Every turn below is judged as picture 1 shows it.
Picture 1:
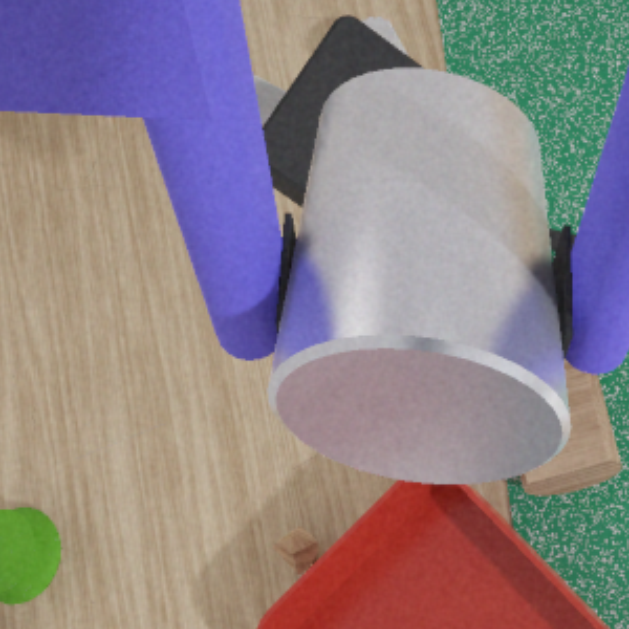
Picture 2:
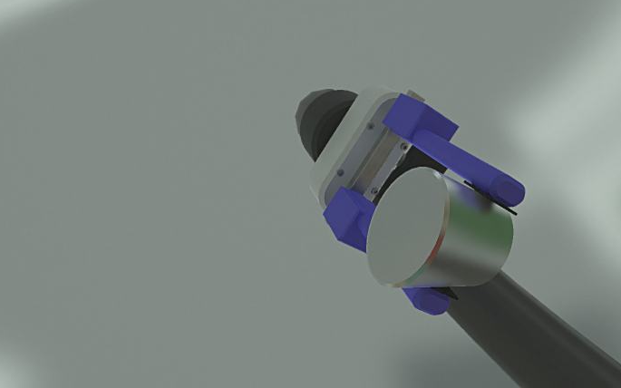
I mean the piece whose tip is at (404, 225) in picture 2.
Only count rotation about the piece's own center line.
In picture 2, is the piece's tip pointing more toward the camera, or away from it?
Toward
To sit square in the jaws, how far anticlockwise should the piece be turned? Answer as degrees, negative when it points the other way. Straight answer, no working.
9
